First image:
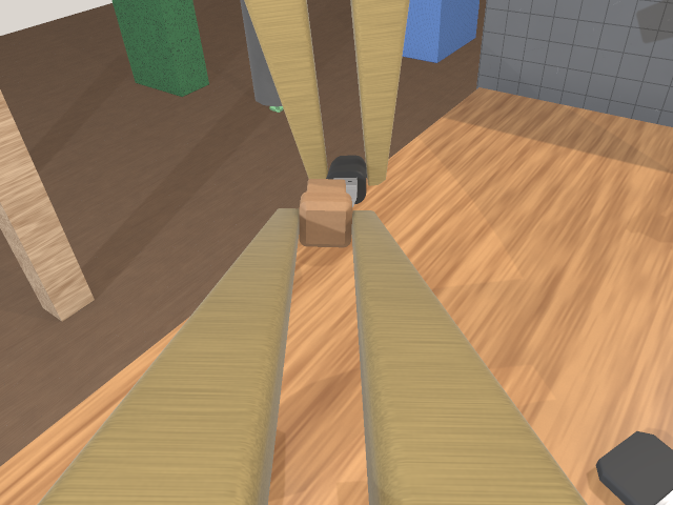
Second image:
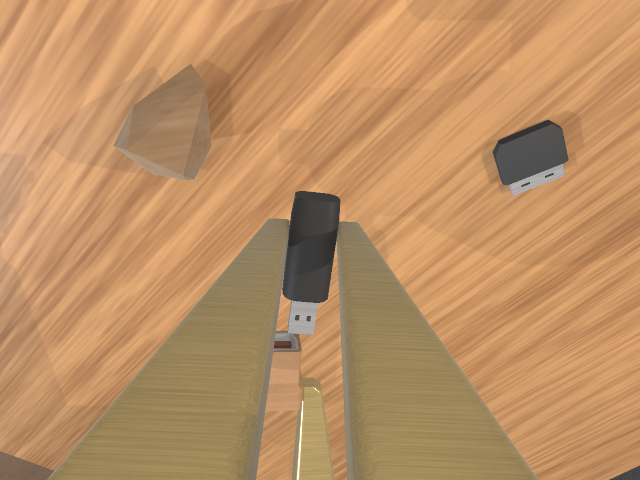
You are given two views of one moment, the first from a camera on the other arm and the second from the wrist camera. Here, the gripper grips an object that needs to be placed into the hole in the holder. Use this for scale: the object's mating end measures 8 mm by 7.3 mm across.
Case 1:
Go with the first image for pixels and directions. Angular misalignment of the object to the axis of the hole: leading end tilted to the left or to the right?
left
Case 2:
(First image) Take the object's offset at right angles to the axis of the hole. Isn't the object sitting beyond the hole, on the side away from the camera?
Yes
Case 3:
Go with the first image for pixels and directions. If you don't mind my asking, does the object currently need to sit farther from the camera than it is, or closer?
closer
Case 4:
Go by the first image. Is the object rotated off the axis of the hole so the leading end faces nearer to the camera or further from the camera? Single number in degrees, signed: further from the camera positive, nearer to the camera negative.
-7
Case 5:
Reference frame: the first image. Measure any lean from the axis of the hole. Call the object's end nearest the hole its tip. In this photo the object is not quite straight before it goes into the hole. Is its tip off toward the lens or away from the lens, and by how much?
Toward the lens, 7°
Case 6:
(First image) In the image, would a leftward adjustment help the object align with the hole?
Yes
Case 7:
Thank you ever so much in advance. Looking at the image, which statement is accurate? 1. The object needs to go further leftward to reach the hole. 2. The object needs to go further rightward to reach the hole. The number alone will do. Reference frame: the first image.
1
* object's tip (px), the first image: (344, 196)
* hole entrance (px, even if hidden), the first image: (326, 195)
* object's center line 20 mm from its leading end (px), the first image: (346, 182)
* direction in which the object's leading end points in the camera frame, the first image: [-0.06, 0.35, -0.94]
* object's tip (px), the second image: (300, 329)
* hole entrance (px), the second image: (281, 341)
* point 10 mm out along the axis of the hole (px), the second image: (283, 314)
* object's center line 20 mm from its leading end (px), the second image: (307, 270)
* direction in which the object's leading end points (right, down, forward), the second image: [-0.13, 0.95, 0.29]
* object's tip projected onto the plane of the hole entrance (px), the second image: (299, 337)
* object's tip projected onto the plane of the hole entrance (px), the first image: (344, 200)
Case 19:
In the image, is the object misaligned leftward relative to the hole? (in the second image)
No
